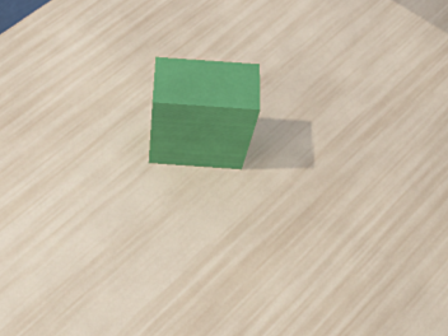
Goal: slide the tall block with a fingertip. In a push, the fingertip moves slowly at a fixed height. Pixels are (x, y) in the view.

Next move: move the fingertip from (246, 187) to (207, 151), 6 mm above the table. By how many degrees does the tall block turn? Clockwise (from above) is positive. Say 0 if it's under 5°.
-21
